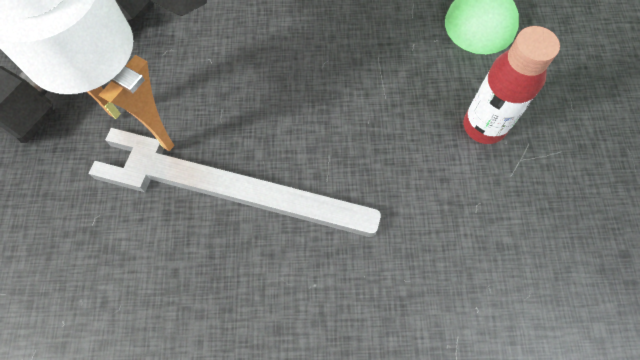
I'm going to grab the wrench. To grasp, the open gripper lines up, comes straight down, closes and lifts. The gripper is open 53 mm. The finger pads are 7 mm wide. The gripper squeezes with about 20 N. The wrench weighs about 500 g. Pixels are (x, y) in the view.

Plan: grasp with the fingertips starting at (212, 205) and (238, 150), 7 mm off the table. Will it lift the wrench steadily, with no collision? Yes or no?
Yes
